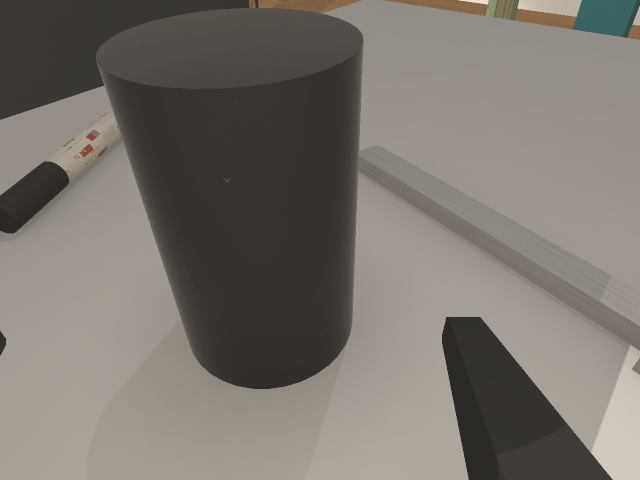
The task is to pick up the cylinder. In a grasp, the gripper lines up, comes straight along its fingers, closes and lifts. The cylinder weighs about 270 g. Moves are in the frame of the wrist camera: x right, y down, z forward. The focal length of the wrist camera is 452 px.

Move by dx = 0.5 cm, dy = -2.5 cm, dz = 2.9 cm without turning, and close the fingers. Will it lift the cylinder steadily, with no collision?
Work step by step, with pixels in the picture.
Open fingertips: (85, 226) and (434, 222)
Their height above the table: 5.1 cm
Way in: clear.
The fingers overlap it by 2.2 cm from their tips.
Width at the pads: 5.8 cm
Once gripped, the pads press on it about 20° from head-on.
Weight: about 270 g
Center of mass: (256, 209)
The pads can hold that.
Answer: Yes.
